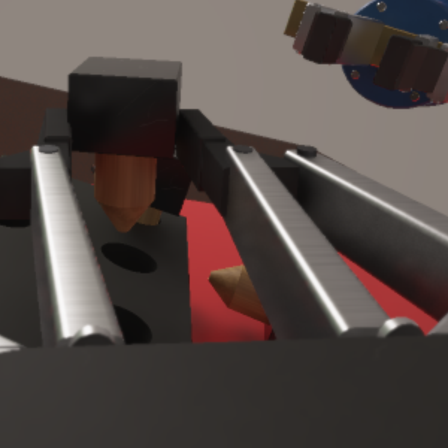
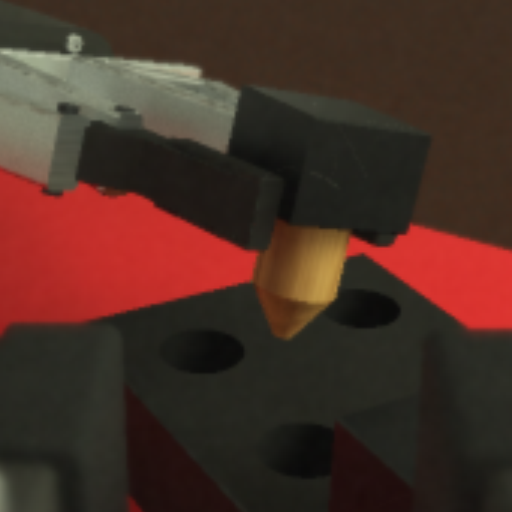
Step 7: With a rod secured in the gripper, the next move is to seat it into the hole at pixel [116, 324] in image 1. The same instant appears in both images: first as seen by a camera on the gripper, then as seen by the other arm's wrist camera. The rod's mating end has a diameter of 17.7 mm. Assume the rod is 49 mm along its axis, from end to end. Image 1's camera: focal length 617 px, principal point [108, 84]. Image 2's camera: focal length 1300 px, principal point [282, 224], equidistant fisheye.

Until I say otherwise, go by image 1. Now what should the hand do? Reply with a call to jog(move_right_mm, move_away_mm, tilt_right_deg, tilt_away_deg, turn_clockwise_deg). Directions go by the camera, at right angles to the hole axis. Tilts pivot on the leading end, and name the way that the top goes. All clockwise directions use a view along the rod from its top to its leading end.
jog(6.6, -24.3, 15, 6, 0)
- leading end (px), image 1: [123, 229]
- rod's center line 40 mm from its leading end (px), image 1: [128, 97]
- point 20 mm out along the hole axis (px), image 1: [140, 254]
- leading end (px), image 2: [282, 335]
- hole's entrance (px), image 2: [201, 350]
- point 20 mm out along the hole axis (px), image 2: [203, 272]
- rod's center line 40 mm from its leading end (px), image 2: [326, 149]
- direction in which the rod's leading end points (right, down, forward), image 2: [-0.22, 0.95, 0.22]
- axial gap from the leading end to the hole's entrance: 0.015 m
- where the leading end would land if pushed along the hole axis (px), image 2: [278, 397]
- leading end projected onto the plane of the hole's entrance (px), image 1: [107, 276]

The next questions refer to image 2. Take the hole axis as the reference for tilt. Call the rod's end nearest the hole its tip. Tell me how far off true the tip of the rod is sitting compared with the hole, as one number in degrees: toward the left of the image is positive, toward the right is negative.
11°

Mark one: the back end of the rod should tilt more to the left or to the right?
left
